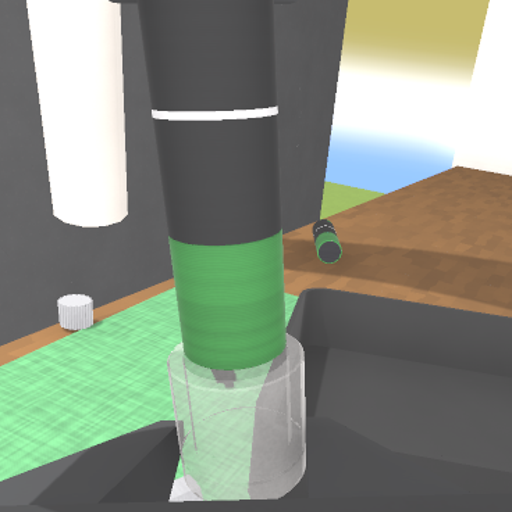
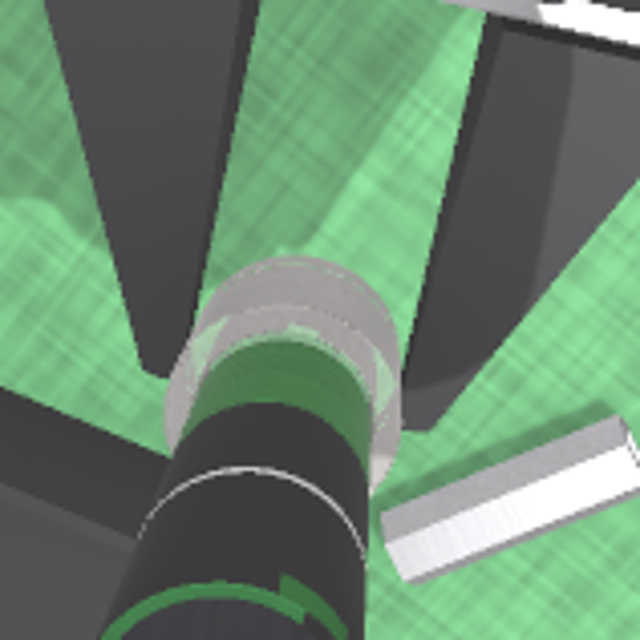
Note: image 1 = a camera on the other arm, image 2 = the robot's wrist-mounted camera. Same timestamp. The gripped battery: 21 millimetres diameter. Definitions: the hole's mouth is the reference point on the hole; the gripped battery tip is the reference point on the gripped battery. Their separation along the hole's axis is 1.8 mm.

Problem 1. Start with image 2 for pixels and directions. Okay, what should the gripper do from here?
It's lined up and straight, so guide it straight in.
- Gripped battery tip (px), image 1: (235, 345)
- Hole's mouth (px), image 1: (236, 353)
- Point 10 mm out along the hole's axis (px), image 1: (232, 309)
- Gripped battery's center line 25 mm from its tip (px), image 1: (225, 226)
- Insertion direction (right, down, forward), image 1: [0.02, 0.89, 0.45]
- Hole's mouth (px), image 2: (282, 420)
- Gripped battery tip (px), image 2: (281, 425)
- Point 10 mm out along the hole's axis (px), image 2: (276, 447)
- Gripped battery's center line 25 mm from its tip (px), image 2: (265, 500)
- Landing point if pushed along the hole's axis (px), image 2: (282, 420)
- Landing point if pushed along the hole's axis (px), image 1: (236, 353)
